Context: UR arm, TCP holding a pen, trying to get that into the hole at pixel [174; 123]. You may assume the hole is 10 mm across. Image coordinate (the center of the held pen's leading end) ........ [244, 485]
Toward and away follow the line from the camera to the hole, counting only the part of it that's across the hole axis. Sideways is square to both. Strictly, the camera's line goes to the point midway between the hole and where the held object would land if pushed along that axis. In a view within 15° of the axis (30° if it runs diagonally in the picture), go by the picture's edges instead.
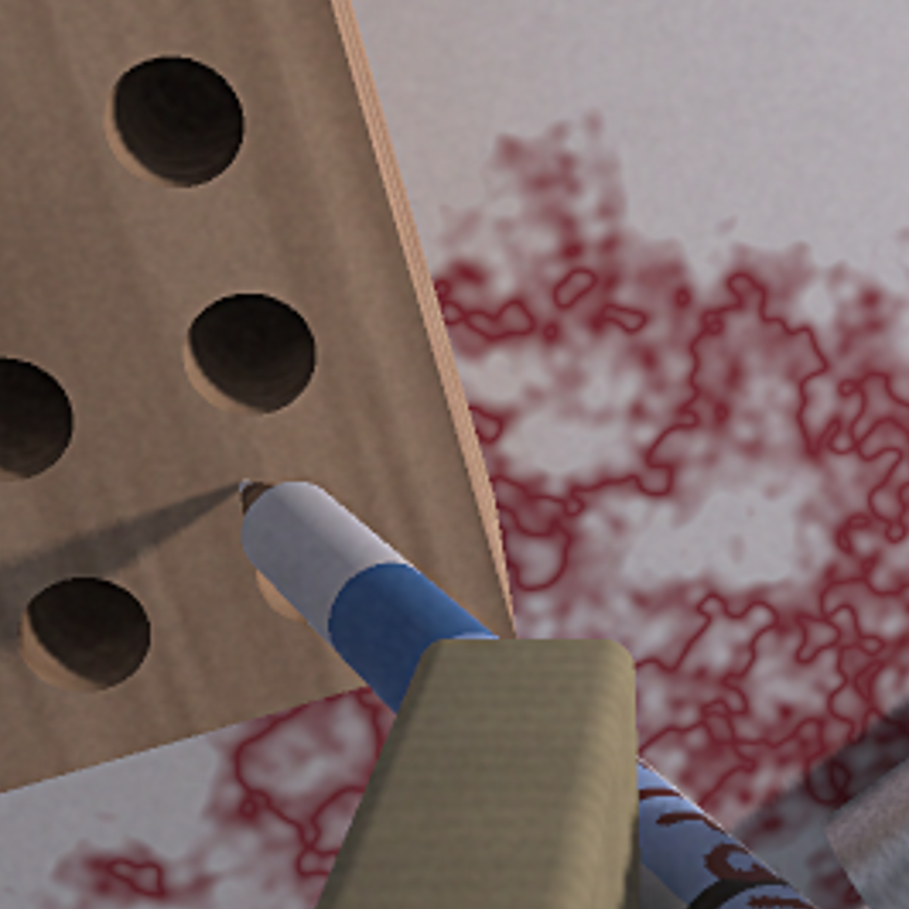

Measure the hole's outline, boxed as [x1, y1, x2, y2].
[104, 56, 243, 188]
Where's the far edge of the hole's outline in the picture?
[154, 184]
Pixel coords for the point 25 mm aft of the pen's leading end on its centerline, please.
[351, 586]
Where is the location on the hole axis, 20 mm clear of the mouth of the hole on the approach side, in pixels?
[140, 174]
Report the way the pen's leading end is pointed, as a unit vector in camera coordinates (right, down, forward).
[-0.54, -0.19, 0.82]
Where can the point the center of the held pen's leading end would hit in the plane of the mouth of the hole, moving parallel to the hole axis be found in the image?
[244, 483]
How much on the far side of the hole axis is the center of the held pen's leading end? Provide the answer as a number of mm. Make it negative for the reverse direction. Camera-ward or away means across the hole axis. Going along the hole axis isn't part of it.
25.9
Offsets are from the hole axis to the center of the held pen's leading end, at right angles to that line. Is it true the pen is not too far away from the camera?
No
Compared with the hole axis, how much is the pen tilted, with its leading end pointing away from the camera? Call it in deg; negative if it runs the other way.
10
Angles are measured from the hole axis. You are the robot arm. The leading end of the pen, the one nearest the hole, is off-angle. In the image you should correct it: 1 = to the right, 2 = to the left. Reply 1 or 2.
1
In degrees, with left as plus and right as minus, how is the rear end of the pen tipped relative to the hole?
-18°
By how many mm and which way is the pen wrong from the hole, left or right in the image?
13.5 mm right
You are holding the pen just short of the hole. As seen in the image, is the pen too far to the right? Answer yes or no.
Yes
